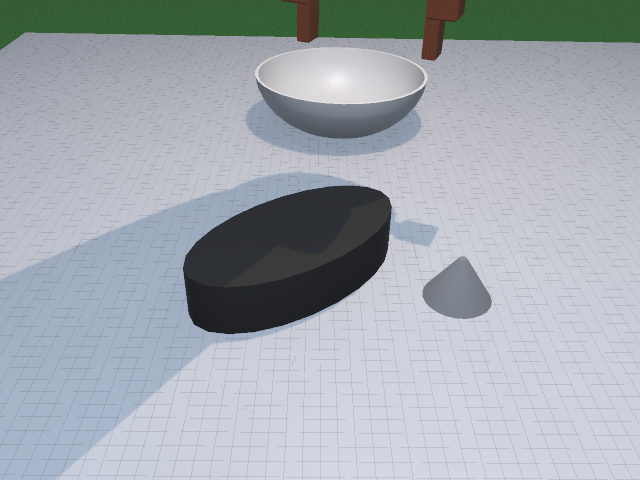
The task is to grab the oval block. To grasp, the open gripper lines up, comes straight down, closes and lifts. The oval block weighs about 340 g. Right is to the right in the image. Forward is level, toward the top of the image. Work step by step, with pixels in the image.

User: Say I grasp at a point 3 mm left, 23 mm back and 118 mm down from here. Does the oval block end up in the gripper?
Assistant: Open fingertips: [307, 202] and [406, 225]
Their height above the table: 14 mm
Way in: clear.
The fingers overlap it by 22 mm from their tips.
They meet a corner or a slope.
That's too steep for friction to hold.
Answer: No.
